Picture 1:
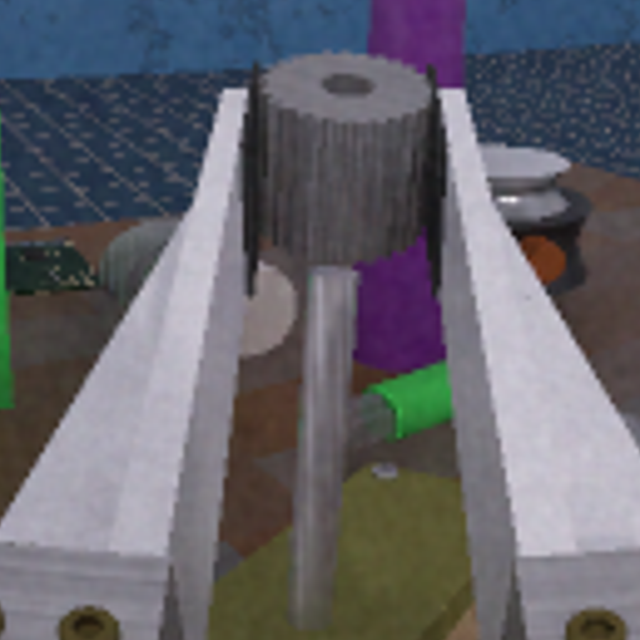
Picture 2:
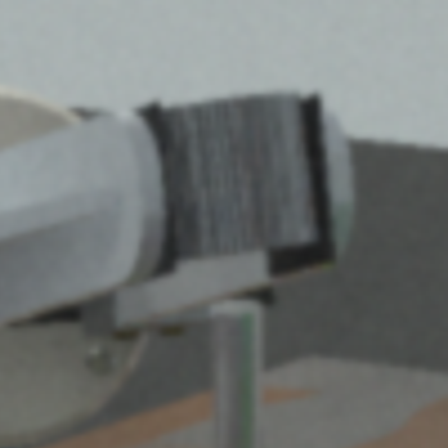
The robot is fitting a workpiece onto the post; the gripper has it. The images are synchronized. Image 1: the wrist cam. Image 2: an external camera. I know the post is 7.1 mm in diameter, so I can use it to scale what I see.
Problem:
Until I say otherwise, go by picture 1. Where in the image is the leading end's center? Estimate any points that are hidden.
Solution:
[338, 219]
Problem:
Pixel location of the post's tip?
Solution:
[334, 272]
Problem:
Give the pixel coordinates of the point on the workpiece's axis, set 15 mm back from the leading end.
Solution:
[344, 125]
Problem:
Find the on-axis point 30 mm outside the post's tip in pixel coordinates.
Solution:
[349, 66]
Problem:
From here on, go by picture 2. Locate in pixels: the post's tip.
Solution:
[236, 307]
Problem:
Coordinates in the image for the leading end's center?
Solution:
[235, 253]
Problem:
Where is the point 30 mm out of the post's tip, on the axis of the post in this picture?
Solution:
[232, 101]
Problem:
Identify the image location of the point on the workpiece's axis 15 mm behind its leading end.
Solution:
[220, 147]
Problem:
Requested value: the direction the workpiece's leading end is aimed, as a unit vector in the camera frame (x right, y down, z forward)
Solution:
[0.14, 0.98, 0.11]
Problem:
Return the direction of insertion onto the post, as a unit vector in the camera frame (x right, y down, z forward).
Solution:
[0.03, 0.91, 0.41]
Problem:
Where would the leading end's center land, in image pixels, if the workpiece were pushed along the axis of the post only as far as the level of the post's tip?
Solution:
[236, 307]
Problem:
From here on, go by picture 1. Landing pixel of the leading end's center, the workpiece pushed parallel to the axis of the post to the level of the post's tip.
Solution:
[334, 273]
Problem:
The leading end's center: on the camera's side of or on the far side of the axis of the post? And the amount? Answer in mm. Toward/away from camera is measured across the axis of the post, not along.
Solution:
0.1 mm to the camera's side
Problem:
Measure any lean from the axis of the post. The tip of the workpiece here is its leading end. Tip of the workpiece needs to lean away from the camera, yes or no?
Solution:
No
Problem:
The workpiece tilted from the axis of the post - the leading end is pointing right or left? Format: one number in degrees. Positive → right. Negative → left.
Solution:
0.0
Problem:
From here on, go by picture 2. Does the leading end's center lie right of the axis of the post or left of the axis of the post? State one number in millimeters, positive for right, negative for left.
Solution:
0.0
